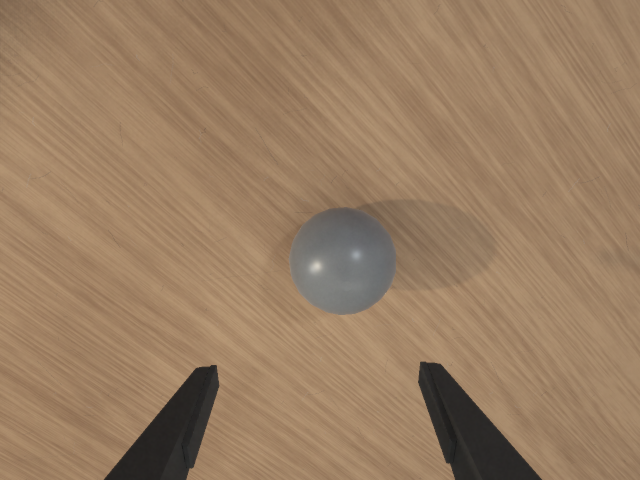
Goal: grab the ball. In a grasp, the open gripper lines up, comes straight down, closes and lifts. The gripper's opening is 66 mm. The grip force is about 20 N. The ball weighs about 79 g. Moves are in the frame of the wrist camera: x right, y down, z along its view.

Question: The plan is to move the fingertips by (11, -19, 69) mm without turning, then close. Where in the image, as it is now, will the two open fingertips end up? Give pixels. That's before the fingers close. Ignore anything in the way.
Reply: (274, 290) and (405, 288)

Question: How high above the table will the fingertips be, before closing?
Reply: 69 mm

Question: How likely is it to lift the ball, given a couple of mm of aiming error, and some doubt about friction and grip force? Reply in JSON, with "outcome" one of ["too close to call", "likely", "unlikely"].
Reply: {"outcome": "unlikely"}

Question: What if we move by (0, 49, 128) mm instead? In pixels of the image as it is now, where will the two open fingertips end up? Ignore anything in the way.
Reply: (268, 382) and (369, 381)

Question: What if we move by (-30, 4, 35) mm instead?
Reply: (167, 356) and (325, 353)
